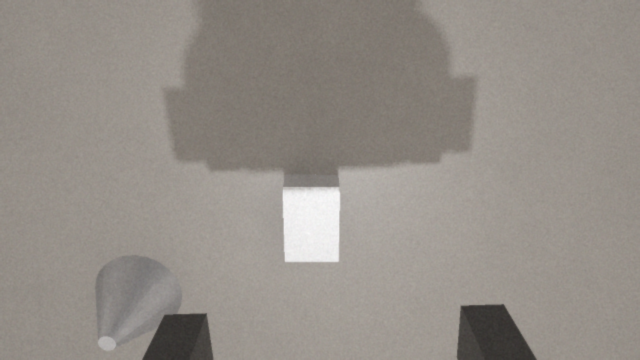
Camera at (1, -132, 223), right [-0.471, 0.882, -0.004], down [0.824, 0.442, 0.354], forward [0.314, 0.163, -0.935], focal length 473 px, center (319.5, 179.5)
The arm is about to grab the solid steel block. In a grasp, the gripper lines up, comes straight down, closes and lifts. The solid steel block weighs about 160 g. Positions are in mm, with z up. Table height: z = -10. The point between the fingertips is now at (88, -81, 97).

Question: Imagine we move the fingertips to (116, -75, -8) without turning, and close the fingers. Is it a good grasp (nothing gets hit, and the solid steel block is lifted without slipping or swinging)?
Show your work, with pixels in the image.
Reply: Open fingertips: (242, 252) and (386, 247)
Their height above the table: 2 mm
Way in: clear.
The fingers overlap it by 15 mm from their tips.
Width at the pads: 27 mm
Once gripped, the pads press on it head-on.
Weight: about 160 g
Center of mass: (311, 218), 19 mm horizontally from the middle of where it's gripped
The pads can hold that.
Answer: Yes
